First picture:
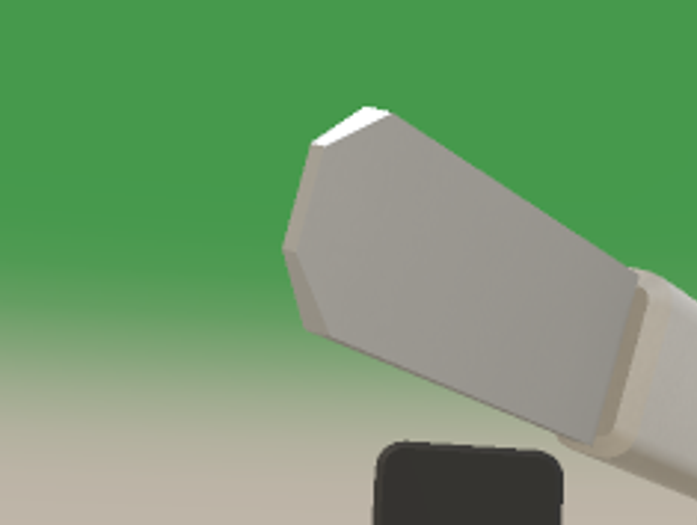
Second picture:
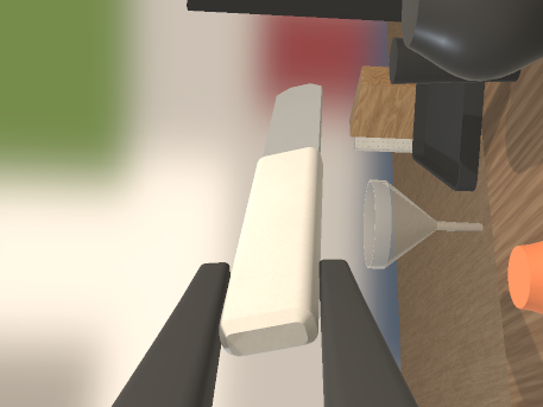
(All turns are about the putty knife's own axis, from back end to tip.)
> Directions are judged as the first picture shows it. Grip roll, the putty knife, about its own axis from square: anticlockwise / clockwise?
Clockwise
